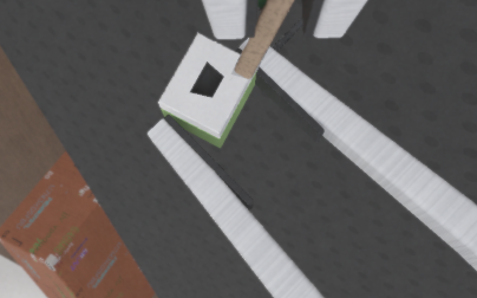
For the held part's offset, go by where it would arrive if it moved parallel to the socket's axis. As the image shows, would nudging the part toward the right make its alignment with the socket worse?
Yes
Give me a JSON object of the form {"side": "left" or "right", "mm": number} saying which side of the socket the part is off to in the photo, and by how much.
{"side": "right", "mm": 10.4}
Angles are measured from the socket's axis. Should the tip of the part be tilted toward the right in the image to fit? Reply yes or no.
yes
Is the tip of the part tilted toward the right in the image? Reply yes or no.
no
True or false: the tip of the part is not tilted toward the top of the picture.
True
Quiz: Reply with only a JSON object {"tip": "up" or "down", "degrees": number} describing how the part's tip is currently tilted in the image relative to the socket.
{"tip": "down", "degrees": 6}
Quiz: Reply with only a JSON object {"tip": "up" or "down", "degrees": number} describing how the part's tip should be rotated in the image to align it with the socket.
{"tip": "up", "degrees": 6}
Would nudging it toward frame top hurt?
No
